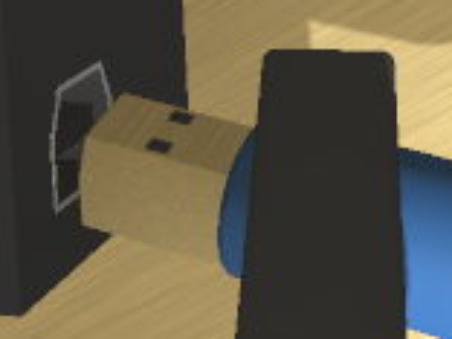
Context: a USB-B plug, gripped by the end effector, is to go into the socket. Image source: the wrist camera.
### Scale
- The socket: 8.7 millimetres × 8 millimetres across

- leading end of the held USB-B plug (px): (104, 152)
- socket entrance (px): (83, 131)
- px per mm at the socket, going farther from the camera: 6.2
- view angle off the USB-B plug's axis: 66°
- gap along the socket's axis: 1.0 mm
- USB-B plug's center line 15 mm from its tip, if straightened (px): (289, 165)
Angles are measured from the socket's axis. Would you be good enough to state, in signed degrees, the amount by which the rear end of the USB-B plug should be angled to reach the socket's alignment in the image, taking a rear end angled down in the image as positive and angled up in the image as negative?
-10°
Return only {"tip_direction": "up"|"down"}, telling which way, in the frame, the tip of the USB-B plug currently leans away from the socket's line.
{"tip_direction": "up"}
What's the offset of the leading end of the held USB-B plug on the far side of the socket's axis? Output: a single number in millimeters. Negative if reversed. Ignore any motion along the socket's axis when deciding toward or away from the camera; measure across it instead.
+1.9
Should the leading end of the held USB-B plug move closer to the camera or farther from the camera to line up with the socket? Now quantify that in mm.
1.9 mm closer
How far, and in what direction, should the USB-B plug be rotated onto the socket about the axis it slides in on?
17 degrees clockwise
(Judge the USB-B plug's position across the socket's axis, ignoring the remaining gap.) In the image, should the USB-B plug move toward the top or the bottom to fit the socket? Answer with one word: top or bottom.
top
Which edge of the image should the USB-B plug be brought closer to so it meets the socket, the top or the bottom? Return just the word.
top
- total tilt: 10°
